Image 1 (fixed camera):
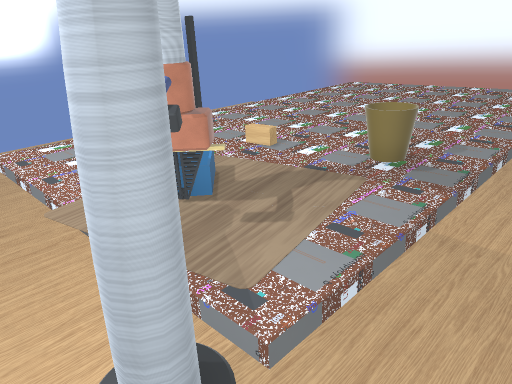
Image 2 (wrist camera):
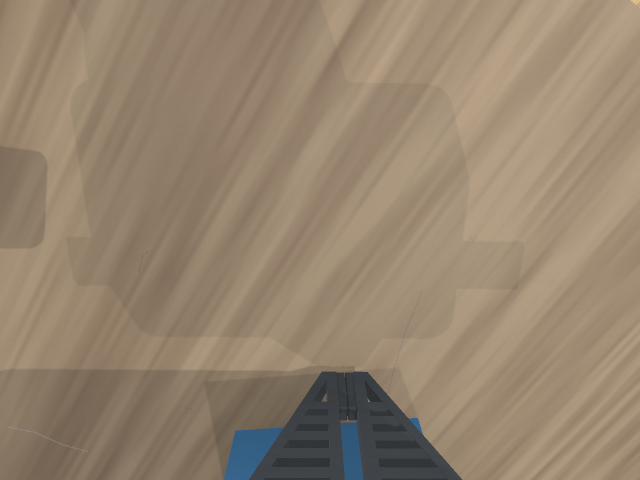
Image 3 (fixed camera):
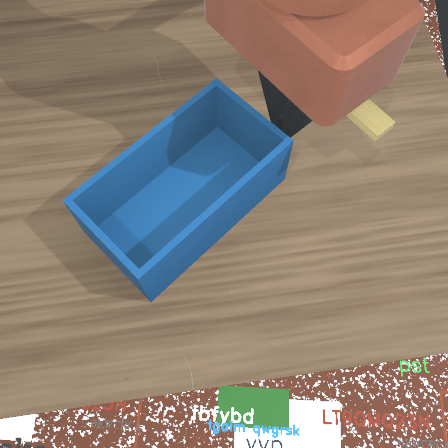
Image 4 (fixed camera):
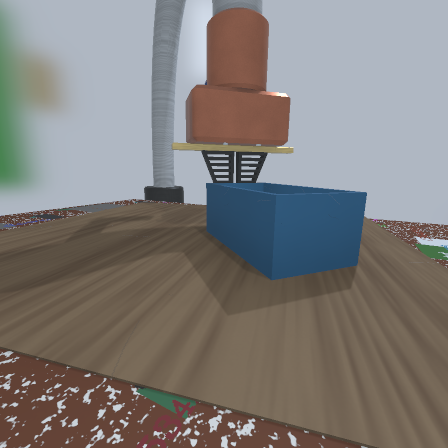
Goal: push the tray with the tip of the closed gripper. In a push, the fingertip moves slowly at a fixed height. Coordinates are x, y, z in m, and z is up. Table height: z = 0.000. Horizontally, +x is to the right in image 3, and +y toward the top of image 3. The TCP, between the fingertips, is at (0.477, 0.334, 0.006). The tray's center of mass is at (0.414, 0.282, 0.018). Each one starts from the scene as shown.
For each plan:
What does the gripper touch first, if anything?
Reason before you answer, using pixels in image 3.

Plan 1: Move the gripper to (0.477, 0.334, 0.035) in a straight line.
Path of the gripper's tip: (281, 132) to (286, 105)
Height above the table: 0.006 m to 0.035 m
Nothing is in the way.
Answer: Nothing

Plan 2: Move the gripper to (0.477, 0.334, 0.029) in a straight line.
Path of the gripper's tip: (281, 132) to (285, 111)
Height above the table: 0.006 m to 0.029 m
Nothing is in the way.
Answer: Nothing

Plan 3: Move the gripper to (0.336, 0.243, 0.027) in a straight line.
Path of the gripper's tip: (281, 132) to (42, 246)
Height above the table: 0.006 m to 0.027 m
After 0.018 m, a finger hits the tray at (285, 134).
Answer: The tray
